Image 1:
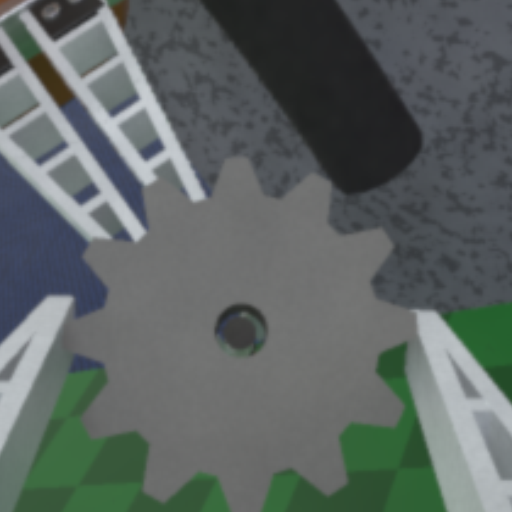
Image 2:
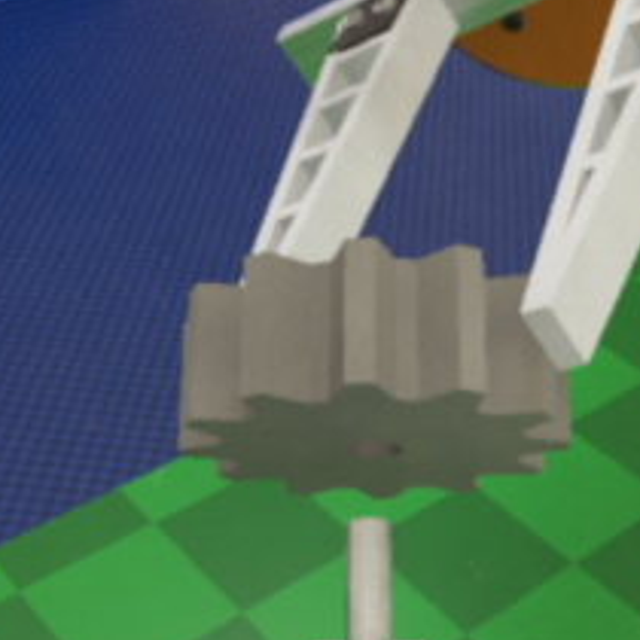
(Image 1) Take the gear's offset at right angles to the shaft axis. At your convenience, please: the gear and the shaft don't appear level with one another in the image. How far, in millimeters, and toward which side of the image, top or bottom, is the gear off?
Toward the bottom, 1.3 mm
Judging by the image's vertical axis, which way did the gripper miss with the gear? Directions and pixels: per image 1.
Down
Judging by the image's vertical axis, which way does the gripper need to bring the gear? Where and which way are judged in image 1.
Up
